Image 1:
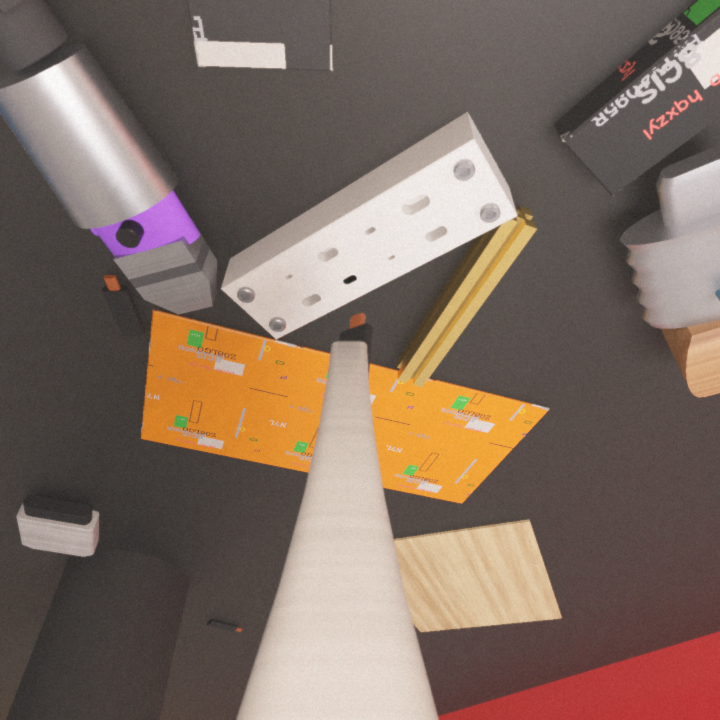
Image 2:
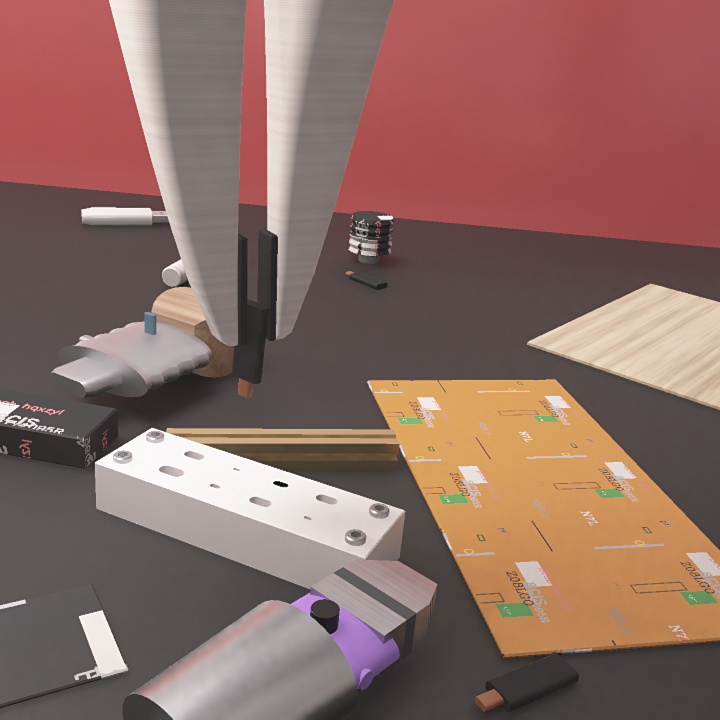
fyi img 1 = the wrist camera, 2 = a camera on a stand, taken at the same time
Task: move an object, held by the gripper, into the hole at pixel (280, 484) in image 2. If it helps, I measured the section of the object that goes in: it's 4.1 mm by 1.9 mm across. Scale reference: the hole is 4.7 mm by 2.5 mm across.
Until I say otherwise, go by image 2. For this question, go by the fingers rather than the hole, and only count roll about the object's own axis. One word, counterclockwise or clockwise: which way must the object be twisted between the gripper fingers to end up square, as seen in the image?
clockwise
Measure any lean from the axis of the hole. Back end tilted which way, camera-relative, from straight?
Toward the camera.
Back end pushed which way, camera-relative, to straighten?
Away from the camera.
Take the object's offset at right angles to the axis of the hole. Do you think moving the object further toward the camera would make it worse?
Yes
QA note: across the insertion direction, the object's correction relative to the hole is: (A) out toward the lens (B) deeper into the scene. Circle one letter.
B
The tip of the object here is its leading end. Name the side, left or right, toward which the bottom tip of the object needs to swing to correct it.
right
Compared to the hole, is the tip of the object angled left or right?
Left.
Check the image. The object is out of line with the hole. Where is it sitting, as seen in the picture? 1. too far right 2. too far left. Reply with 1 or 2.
2
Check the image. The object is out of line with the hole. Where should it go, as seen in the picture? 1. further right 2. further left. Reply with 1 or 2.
1
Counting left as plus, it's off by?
10.9 mm
